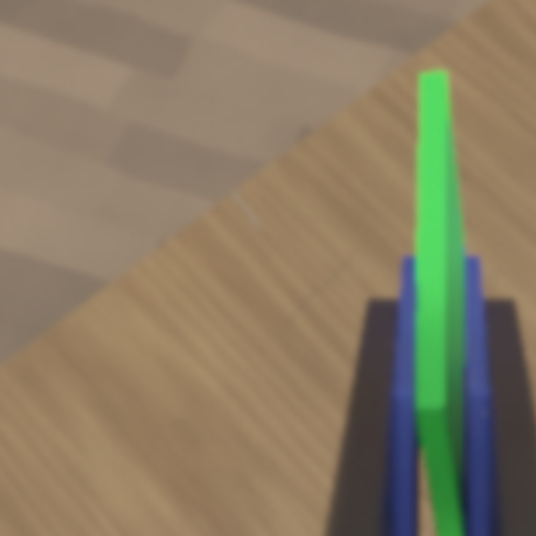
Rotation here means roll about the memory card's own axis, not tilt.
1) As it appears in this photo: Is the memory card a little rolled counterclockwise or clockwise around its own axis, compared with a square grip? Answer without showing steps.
Counterclockwise
